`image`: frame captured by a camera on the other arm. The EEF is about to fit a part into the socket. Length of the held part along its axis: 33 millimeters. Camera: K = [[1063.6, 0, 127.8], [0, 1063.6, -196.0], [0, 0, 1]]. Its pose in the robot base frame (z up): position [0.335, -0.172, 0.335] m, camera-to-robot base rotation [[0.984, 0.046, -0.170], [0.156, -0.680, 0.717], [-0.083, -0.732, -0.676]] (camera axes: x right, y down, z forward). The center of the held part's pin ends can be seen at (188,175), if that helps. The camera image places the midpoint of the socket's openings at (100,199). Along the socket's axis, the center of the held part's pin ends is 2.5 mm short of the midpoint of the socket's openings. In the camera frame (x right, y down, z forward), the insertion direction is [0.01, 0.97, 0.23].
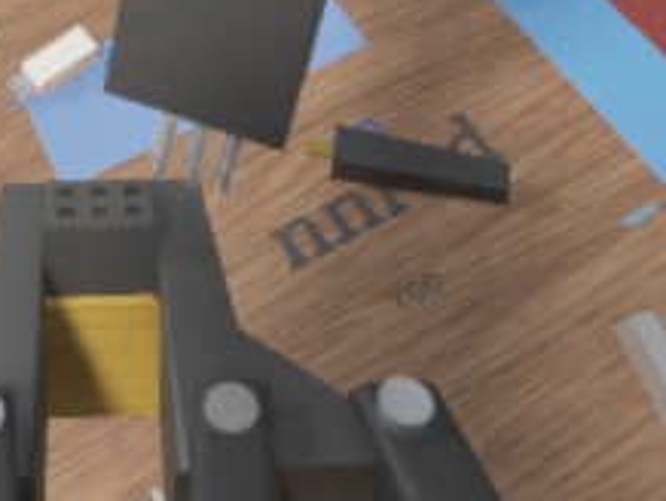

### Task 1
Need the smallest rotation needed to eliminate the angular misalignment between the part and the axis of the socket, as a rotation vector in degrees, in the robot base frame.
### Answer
[6, -12, 7]
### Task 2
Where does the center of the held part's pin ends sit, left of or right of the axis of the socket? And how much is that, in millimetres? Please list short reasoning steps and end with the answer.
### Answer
Tip at (188,175), socket at (100,199)
Gap along the axis ≈ 2.5 mm
Pushed straight in, it lands at (188,196)
Its miss has a component of 87.5 px right
Scale that way ≈ 9.44 px/mm
Offset = 87.5 / 9.44 = 9.3 mm
=> 9.3 mm right
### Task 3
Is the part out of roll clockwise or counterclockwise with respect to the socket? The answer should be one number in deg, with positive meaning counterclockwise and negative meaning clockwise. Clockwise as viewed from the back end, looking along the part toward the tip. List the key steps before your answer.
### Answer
Across its tip, its midline runs from (151,166) to (224,183)
Matched to the socket, that would run from (151,167) to (224,183)
So it's rolled about 1° clockwise
=> -1
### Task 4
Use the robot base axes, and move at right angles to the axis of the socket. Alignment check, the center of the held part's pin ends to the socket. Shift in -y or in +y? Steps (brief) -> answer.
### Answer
Move right ≈ -9.3 mm, along [0.99, 0.15, -0.07]
Move away from the camera ≈ -0.7 mm, along [-0.16, 0.86, -0.49]
y: -9.3 × 0.15 + -0.7 × 0.86 = -2.0 mm
=> -y
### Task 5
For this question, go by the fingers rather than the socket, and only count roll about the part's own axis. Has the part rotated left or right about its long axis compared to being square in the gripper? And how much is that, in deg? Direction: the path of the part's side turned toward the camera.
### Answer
17° right
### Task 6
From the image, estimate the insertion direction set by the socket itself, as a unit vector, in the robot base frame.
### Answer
[0.01, -0.49, -0.87]
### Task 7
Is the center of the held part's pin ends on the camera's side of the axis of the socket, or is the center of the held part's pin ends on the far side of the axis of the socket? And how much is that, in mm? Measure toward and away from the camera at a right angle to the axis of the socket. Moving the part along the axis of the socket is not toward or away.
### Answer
0.7 mm to the far side
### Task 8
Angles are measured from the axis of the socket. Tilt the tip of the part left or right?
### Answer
Right
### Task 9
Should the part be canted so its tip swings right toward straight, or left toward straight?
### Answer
Right
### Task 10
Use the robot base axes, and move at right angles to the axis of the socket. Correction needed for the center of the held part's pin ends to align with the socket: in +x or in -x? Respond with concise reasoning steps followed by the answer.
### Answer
Move right ≈ -9.3 mm, along [0.99, 0.15, -0.07]
Move away from the camera ≈ -0.7 mm, along [-0.16, 0.86, -0.49]
x: -9.3 × 0.99 + -0.7 × -0.16 = -9.1 mm
=> -x
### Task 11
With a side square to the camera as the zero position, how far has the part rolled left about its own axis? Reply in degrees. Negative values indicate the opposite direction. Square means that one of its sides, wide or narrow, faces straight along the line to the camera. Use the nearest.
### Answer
-12
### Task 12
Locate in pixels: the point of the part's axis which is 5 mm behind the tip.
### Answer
(200,132)
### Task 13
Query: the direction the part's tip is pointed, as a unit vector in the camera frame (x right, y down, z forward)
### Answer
[-0.25, 0.95, 0.18]
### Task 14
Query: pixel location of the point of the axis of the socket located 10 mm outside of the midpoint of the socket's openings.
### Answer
(99,114)
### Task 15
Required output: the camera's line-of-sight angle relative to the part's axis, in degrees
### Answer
62
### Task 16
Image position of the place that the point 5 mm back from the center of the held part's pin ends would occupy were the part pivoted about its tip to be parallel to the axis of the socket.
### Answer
(188,132)
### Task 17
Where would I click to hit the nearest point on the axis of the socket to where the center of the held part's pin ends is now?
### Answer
(100,178)
